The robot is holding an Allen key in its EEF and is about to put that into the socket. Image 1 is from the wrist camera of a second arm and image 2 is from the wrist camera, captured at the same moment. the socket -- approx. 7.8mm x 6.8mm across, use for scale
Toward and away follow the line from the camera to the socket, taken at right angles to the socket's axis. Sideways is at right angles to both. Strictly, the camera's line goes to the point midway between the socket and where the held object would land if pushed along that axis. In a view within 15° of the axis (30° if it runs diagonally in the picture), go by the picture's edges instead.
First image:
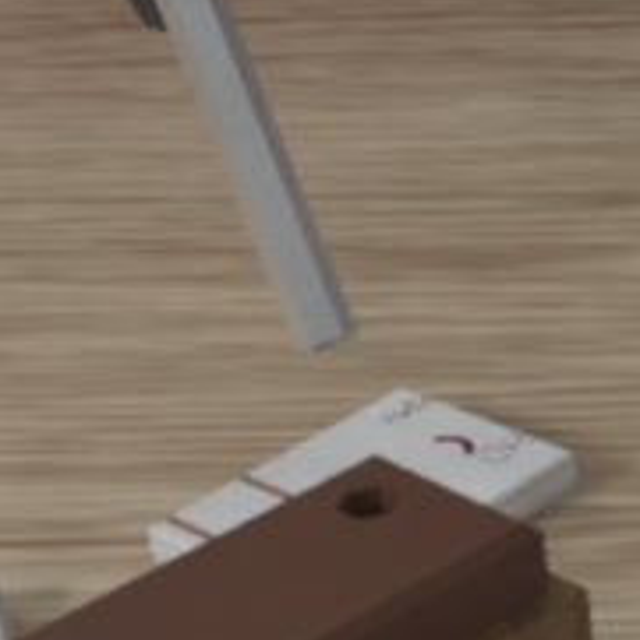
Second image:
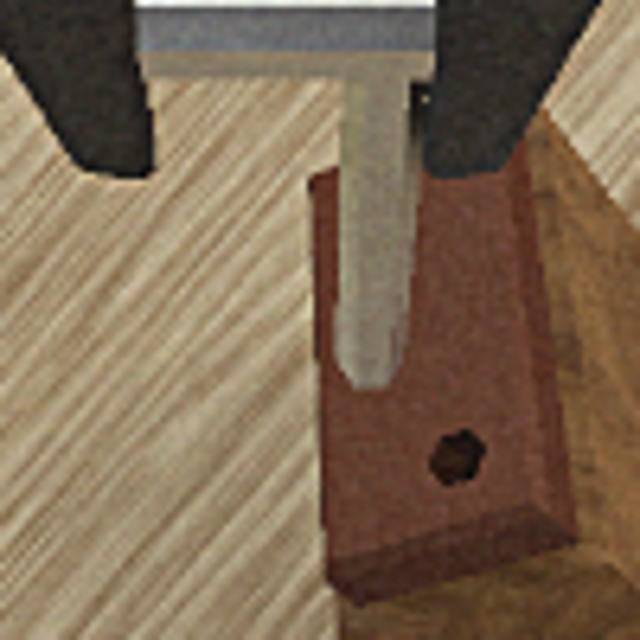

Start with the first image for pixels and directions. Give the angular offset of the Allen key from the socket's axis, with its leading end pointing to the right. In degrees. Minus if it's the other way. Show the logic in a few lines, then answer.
Leading end at (330, 346)
30 mm back along its center line: (226, 87)
If it were straight, that would be at (289, 88)
The difference has a component of 64.2 px to the left
At about 9.5 px/mm, that's 64.2 / 9.5 = 6.8 mm
Its back end leans asin(6.8 / 30) = 13° that way, so its leading end points to the right
Answer: 13
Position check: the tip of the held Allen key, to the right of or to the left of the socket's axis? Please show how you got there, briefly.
Leading end at (330, 346), socket at (368, 502)
Gap along the axis ≈ 20.7 mm
Pushed straight in, it lands at (355, 506)
Its miss has a component of 13.3 px to the left
Scale that way ≈ 8.69 px/mm
Offset = 13.3 / 8.69 = 1.5 mm
Answer: Left
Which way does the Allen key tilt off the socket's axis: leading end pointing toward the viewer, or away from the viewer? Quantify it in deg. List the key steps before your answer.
If it were straight, the Allen key would be seen about 64° from end-on
It's seen about 92° from end-on
Its back end leans 92 - 64 = 28° away from the viewer, so its leading end points toward the viewer
Answer: Toward, 28°
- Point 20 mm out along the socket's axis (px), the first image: (344, 348)
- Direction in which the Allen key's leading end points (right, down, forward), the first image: [0.35, 0.92, 0.16]
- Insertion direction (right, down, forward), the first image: [0.05, 0.81, 0.59]
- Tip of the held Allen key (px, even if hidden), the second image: (370, 362)
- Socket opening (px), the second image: (456, 457)
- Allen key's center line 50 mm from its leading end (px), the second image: (385, 73)
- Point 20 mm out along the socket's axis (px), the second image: (369, 379)
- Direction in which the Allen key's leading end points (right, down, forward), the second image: [0.00, 0.50, 0.86]
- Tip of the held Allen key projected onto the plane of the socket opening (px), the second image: (459, 445)
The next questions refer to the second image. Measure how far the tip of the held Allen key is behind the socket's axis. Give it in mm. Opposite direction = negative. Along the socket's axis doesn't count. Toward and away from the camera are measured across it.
0.9
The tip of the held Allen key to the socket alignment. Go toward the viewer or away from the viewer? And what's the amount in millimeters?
Toward, 0.9 mm
